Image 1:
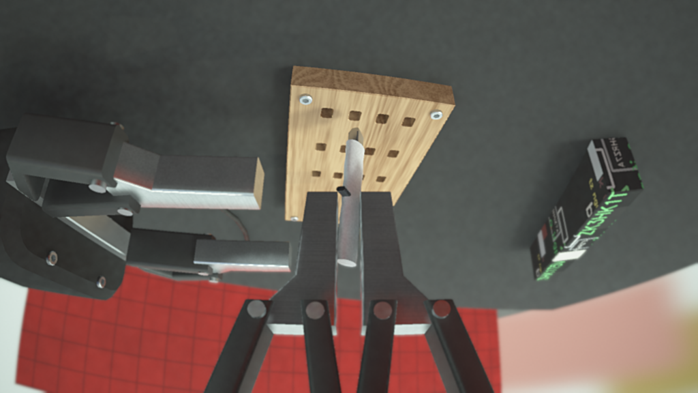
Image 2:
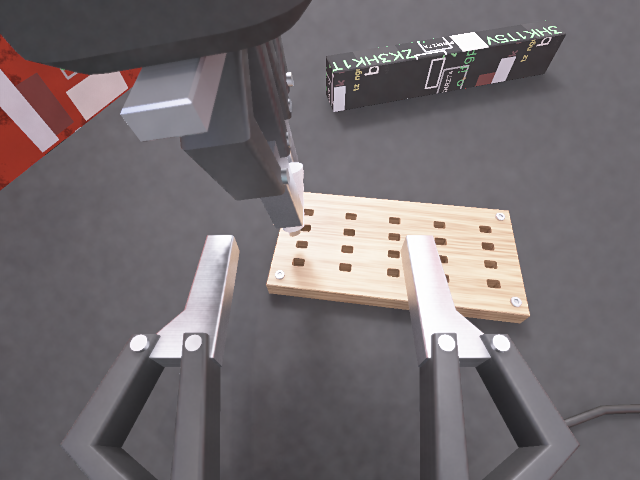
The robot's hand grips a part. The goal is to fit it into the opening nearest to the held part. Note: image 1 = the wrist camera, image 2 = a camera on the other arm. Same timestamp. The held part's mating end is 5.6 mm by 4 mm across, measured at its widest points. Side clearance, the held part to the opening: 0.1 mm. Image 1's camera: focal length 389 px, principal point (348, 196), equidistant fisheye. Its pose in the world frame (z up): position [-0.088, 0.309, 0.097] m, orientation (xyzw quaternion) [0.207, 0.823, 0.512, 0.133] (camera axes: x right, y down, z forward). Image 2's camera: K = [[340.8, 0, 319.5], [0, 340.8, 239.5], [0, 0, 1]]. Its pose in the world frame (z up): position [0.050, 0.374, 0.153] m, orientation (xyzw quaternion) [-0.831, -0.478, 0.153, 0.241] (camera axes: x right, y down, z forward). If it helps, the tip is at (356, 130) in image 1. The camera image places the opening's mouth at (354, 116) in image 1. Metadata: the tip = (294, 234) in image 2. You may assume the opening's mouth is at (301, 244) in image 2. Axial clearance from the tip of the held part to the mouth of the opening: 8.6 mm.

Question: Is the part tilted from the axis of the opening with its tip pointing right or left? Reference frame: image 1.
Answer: Right

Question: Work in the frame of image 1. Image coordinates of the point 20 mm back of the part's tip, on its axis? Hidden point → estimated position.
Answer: (352, 182)

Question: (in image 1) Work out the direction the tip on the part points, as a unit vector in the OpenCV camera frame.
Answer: [0.07, -0.92, 0.39]

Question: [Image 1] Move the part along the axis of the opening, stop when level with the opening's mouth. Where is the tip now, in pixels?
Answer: (356, 110)

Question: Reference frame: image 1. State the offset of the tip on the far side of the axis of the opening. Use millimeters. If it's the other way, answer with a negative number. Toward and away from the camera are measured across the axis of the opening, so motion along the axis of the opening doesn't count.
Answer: -3.0

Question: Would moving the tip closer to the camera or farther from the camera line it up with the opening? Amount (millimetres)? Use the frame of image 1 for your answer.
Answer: 3.0 mm farther

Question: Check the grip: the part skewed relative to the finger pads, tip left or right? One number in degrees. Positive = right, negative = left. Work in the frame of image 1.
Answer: 4.1

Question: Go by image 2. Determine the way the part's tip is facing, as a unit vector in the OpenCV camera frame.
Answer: [-0.03, 0.49, 0.87]

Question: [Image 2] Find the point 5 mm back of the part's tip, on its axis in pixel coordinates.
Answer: (294, 228)

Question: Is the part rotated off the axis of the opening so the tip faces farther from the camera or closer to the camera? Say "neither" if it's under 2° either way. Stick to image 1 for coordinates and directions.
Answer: Closer

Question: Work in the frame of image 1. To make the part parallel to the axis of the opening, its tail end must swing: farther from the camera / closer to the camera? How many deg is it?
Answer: 3.0° closer

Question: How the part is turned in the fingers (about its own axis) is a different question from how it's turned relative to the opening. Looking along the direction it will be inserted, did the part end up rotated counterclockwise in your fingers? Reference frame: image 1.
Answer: Yes

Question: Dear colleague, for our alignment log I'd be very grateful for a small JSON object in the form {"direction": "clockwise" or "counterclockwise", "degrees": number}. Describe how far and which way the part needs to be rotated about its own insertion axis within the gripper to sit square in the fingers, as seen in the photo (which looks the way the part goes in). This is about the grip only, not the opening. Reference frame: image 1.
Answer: {"direction": "clockwise", "degrees": 21.0}

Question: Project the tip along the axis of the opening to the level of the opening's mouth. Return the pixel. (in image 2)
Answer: (295, 243)

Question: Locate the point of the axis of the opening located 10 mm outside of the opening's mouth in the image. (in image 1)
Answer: (354, 138)

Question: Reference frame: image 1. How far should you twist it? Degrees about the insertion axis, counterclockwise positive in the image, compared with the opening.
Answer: -30.0

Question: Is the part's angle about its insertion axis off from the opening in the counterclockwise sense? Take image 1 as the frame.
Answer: Yes.

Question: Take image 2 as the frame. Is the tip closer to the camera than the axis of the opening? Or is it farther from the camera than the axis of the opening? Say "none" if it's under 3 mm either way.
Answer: none
